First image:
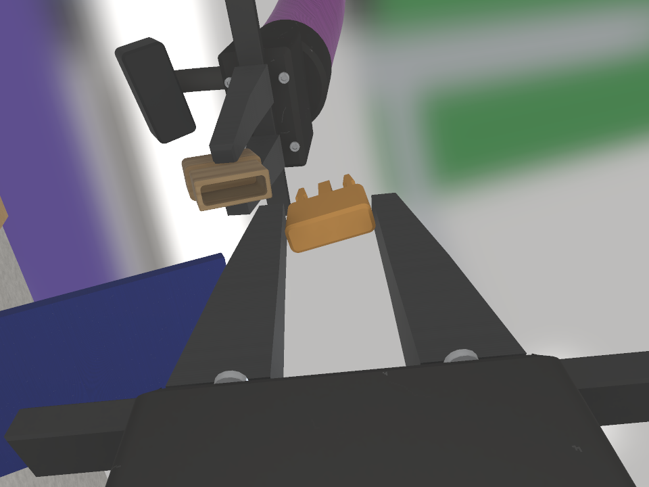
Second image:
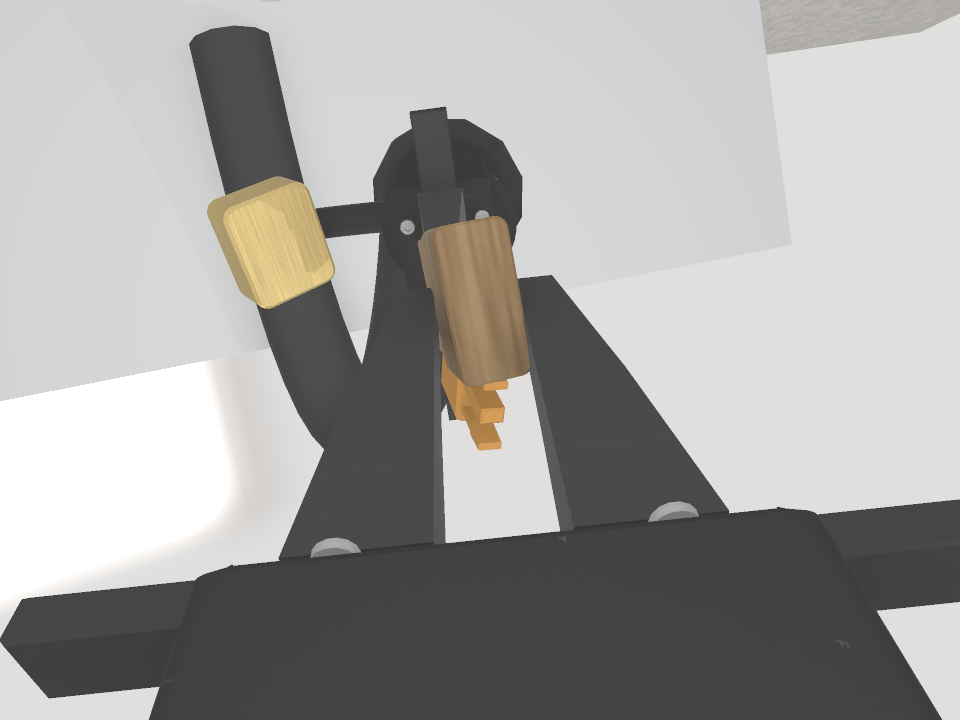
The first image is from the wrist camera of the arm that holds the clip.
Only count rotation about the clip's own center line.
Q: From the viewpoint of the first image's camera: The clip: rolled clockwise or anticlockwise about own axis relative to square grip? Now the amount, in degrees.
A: 12° anticlockwise

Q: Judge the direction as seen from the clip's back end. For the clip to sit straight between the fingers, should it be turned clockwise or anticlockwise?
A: clockwise

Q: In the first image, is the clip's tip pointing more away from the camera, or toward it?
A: away
